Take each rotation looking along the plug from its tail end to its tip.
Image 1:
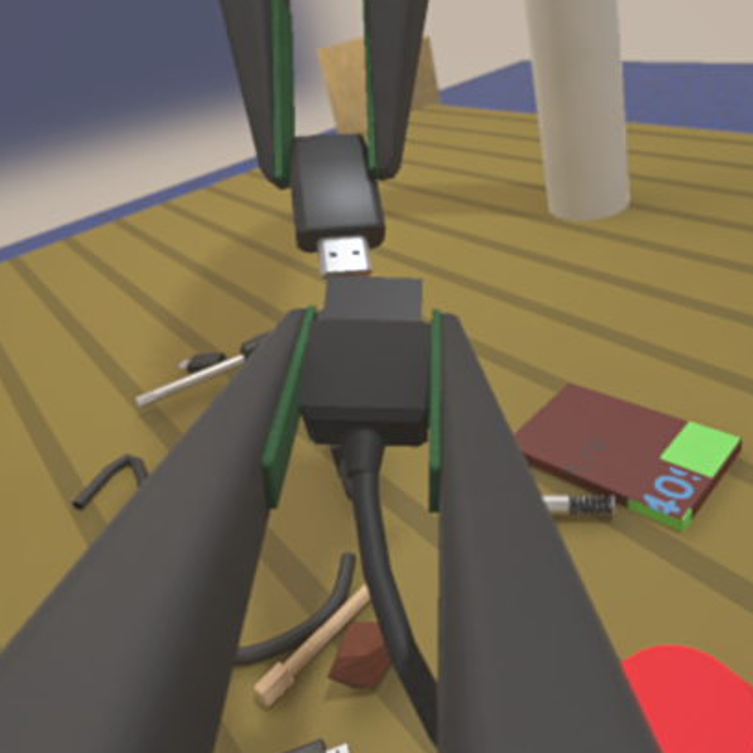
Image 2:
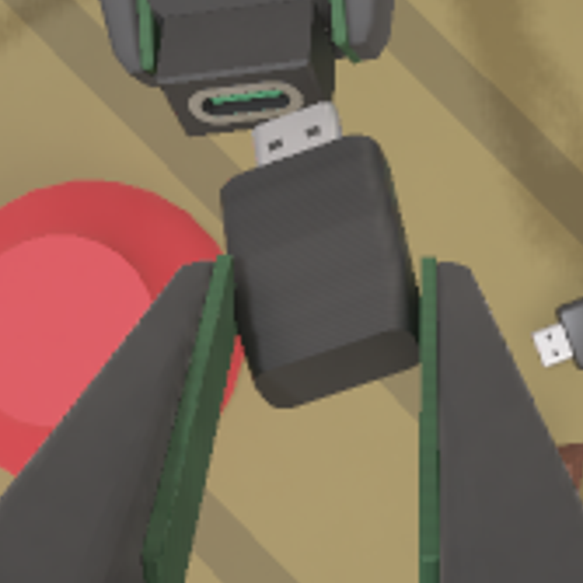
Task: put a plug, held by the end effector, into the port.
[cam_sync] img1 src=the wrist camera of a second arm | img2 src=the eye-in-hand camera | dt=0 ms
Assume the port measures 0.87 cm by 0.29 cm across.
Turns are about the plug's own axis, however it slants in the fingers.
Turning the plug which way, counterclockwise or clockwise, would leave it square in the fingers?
clockwise
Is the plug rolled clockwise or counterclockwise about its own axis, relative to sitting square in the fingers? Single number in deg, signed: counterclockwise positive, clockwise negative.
17
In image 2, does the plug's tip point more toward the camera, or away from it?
away
